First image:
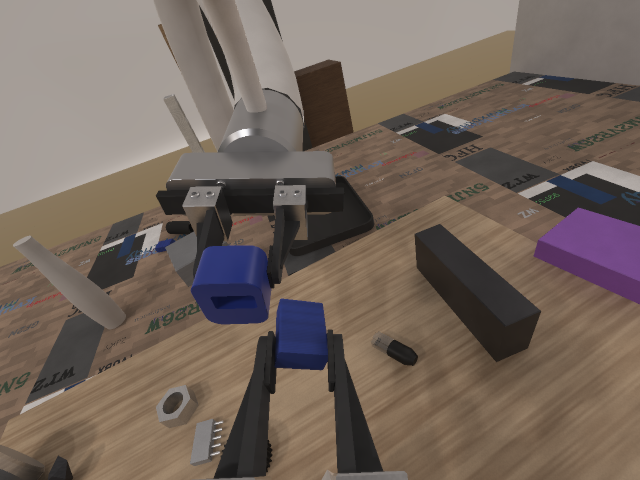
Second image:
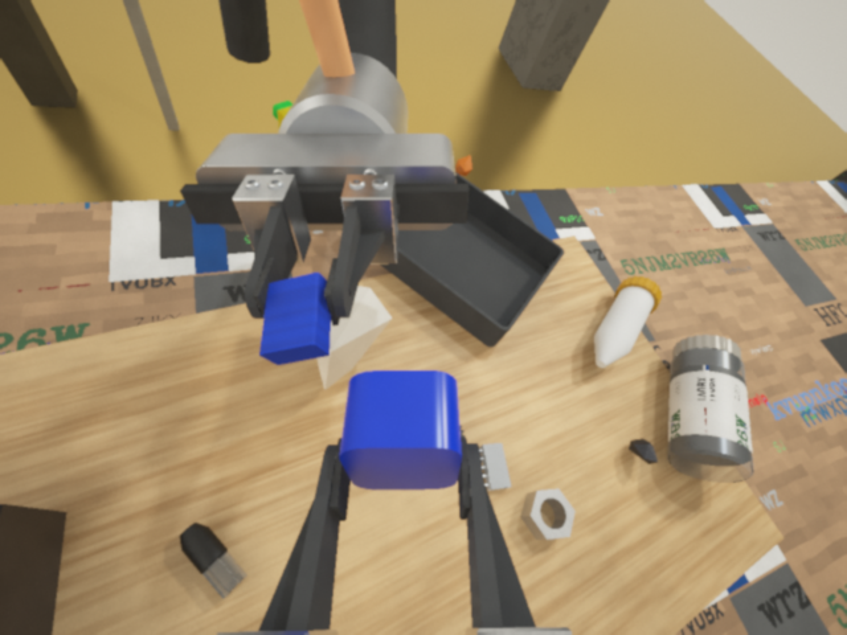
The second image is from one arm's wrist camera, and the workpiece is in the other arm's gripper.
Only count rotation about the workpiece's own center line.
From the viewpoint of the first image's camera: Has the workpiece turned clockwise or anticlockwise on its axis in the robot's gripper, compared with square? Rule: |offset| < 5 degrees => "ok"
Clockwise
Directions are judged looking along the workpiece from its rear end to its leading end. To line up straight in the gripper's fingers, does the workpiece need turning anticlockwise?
Yes
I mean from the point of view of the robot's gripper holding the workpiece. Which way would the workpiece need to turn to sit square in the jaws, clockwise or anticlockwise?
Anticlockwise
